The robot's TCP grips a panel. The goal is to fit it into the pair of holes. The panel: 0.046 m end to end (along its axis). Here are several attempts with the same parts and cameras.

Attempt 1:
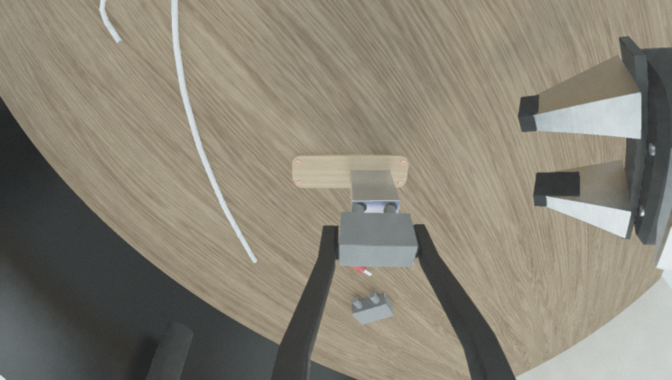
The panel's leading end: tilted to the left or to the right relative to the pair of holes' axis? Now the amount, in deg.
Right, 3 degrees
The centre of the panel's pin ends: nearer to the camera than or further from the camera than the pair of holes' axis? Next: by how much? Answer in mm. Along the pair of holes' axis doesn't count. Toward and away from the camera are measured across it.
Nearer, 1.8 mm
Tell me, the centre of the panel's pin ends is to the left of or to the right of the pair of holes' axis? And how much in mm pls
Left, 2.1 mm
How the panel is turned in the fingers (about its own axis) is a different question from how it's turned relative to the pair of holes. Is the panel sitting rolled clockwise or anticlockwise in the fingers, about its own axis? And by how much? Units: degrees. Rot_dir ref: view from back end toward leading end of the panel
0 degrees
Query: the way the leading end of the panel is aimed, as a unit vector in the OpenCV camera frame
[0.05, -0.54, 0.84]

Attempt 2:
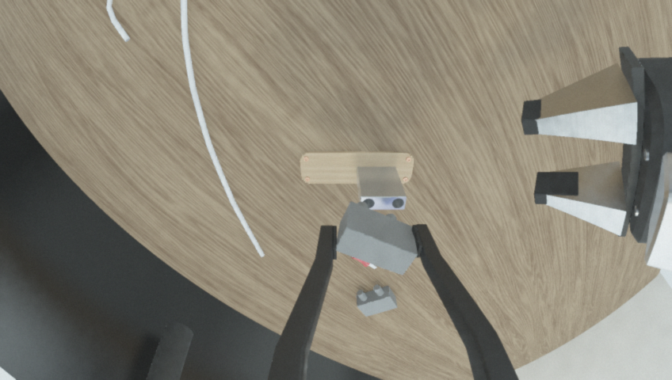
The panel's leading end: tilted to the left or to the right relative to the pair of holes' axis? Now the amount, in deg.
Right, 5 degrees
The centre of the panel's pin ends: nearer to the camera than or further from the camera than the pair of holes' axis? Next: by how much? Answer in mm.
Nearer, 2.1 mm
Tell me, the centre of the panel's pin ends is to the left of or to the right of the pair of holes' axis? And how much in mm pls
Left, 6.4 mm
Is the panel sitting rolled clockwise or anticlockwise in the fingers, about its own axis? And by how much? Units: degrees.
Clockwise, 22 degrees
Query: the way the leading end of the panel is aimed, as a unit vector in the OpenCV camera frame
[0.12, -0.43, 0.90]

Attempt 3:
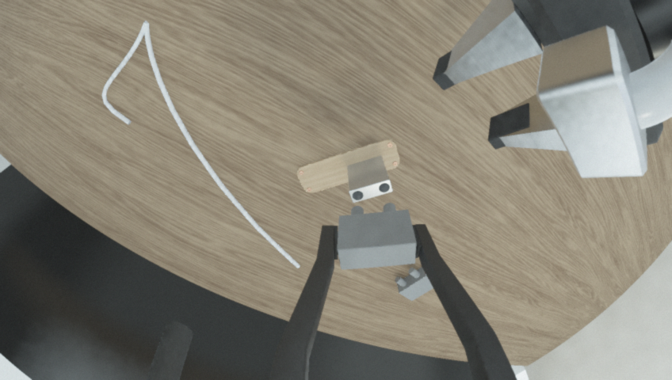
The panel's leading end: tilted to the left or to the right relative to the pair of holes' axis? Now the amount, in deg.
Right, 3 degrees
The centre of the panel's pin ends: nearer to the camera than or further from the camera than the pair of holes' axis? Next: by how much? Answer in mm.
Nearer, 7.1 mm
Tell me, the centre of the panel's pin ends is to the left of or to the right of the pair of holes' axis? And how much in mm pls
Left, 0.7 mm
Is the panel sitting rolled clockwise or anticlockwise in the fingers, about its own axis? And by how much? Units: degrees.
Anticlockwise, 8 degrees
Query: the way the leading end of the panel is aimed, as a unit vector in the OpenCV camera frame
[0.05, -0.55, 0.83]
